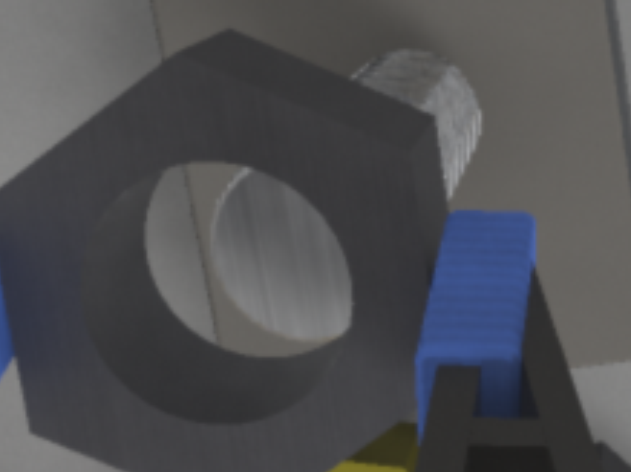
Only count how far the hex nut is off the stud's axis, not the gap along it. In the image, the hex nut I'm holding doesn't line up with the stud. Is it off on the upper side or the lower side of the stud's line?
upper
